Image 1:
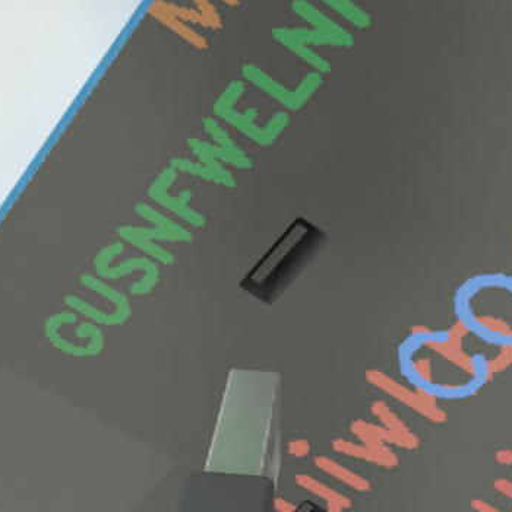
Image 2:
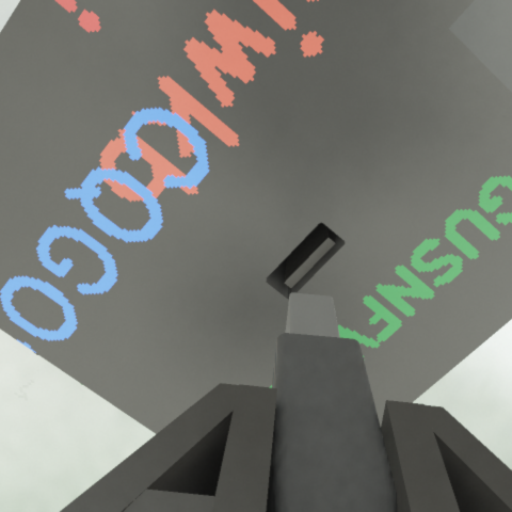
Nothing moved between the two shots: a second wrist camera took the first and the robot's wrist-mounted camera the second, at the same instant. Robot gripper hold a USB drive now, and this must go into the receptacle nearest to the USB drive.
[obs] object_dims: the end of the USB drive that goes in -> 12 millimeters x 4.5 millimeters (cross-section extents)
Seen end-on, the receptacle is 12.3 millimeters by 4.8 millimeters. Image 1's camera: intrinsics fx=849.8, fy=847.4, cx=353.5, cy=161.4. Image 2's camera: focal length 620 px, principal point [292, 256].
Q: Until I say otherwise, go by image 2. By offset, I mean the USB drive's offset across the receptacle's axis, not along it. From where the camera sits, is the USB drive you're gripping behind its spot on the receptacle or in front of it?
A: In front
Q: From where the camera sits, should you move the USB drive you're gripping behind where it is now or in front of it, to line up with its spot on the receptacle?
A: Behind
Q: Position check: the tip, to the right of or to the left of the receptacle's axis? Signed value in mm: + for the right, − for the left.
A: 0
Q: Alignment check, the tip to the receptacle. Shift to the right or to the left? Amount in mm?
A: 0 mm
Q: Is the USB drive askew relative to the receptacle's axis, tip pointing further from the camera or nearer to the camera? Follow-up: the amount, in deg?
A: Further, 4.4°
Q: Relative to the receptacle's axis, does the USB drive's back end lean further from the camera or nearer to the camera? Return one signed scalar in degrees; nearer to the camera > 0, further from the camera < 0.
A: +4.4
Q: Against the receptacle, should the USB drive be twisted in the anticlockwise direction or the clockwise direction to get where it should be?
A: clockwise
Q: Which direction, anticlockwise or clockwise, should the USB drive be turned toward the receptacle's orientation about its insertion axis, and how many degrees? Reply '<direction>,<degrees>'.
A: clockwise,35.1
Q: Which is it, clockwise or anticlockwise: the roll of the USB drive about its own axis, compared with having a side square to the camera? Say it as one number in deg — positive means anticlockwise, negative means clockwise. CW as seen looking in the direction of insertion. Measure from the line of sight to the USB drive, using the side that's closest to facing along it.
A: -9.8
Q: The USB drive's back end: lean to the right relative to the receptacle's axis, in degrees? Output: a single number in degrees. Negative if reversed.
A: +2.7
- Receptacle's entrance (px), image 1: [284, 261]
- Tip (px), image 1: [256, 415]
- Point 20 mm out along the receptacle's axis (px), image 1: [265, 377]
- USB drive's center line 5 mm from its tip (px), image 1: [247, 460]
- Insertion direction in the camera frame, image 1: [0.02, -0.45, 0.89]
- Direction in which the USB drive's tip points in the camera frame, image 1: [0.06, -0.52, 0.85]
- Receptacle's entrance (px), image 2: [304, 261]
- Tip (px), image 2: [305, 345]
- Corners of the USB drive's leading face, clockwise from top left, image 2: [289, 291], [333, 295], [319, 395], [278, 392]
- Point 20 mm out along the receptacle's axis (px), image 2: [301, 334]
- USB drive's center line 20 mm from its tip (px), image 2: [313, 469]
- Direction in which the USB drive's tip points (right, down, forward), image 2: [-0.01, -0.33, 0.94]
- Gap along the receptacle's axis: 24 mm
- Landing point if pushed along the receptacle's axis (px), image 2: [308, 254]
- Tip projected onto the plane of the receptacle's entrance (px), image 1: [280, 270]
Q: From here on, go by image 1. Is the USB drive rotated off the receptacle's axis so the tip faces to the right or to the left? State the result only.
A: Right
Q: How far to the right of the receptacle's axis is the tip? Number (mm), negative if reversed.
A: 0
